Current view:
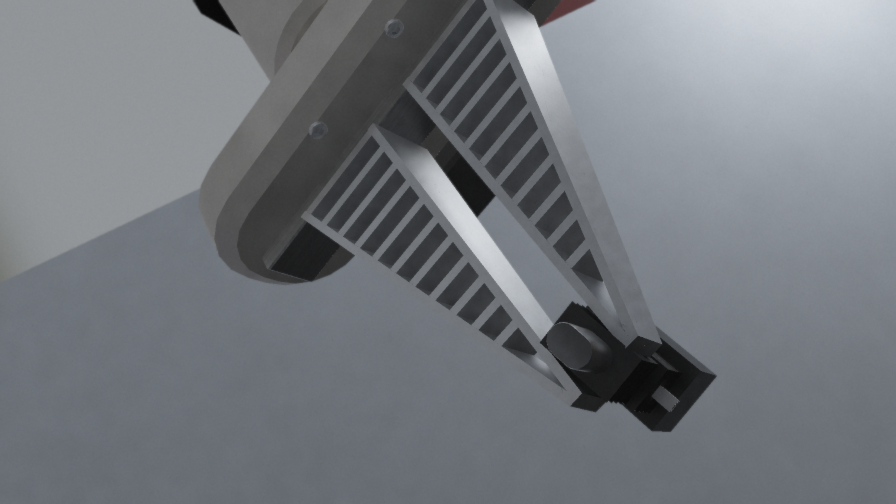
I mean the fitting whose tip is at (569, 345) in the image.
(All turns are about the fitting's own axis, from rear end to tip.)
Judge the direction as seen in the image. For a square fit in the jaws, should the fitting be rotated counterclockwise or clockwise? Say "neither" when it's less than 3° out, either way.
clockwise
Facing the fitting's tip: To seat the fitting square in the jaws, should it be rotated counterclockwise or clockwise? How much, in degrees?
7° clockwise
